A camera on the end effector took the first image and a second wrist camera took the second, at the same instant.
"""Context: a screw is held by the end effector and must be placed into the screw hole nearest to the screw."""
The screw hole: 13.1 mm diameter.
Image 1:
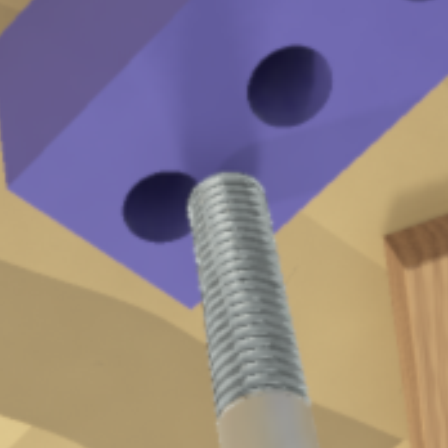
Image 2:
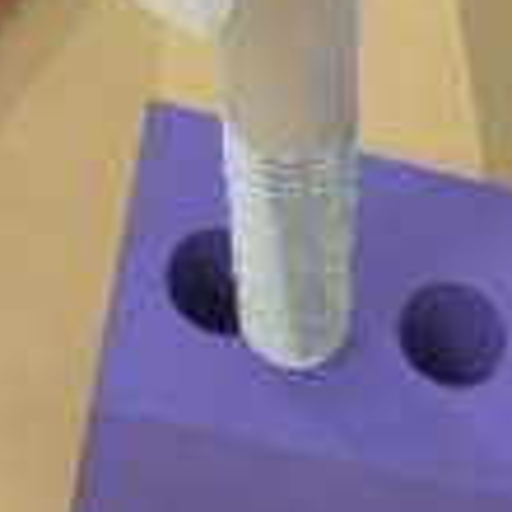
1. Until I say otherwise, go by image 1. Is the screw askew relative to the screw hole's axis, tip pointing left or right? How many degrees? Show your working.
Tip at [227, 199]
30 mm back along its center line: [253, 355]
If it were straight, that would be at [285, 326]
The difference has a component of 39.4 px left
At about 7.83 px/mm, that's 39.4 / 7.83 = 5.0 mm
Its tail end leans asin(5.0 / 30) = 10° that way, so its tip points right
=> 10° right
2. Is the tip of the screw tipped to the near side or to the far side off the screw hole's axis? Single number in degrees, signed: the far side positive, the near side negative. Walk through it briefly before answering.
If it were straight, the screw would be seen about 36° from end-on
It's seen about 43° from end-on
Its tail end leans 43 - 36 = 7° to the far side, so its tip points to the near side
=> -7
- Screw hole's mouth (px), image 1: [165, 207]
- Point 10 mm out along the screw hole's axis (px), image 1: [178, 245]
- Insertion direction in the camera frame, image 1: [-0.28, -0.59, 0.75]
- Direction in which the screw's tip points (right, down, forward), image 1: [-0.15, -0.72, 0.67]
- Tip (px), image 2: [295, 320]
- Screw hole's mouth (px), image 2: [224, 281]
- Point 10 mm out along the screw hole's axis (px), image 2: [238, 235]
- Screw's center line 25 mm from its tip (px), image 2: [291, 194]
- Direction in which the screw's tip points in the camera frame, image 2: [-0.03, 0.28, 0.96]
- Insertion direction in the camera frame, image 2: [-0.23, 0.27, 0.93]
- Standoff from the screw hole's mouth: 3.3 mm
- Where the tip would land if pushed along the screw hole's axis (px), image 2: [289, 334]
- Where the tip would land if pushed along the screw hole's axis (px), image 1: [221, 188]
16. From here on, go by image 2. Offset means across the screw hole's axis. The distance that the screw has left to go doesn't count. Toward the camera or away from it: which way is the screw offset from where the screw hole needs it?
Toward
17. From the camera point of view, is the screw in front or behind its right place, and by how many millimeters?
In front, 3.2 mm
